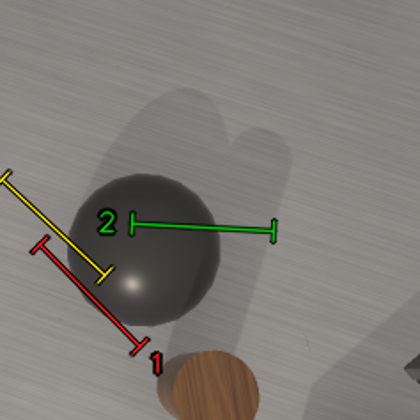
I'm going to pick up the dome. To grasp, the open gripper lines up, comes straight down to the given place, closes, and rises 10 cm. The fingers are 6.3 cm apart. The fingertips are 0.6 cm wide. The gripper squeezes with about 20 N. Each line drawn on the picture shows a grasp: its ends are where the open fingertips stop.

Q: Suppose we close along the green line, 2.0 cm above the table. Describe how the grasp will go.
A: A finger hits the dome on the way in.
